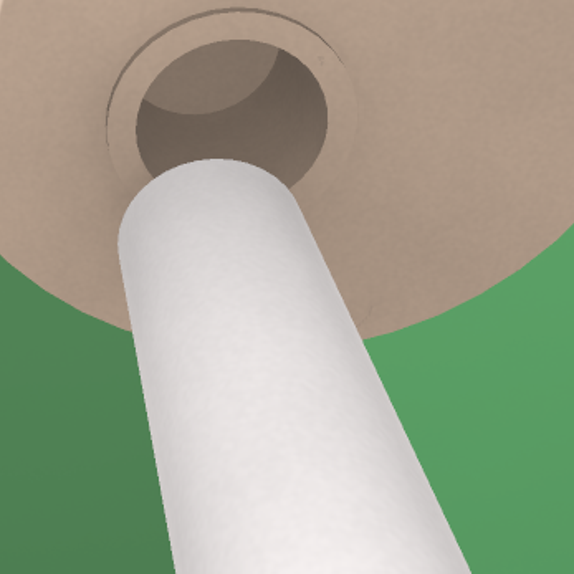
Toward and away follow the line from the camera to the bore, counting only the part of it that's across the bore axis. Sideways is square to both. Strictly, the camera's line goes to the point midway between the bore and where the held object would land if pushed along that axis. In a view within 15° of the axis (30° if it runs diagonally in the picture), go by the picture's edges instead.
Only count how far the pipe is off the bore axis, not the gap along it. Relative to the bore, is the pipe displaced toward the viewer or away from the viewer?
Away from the viewer
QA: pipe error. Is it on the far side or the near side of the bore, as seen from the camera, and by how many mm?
Far side, 11.1 mm
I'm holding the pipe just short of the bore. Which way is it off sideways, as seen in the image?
Left.
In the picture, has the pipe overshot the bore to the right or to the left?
It has overshot to the left.
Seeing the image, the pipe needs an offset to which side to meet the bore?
The right
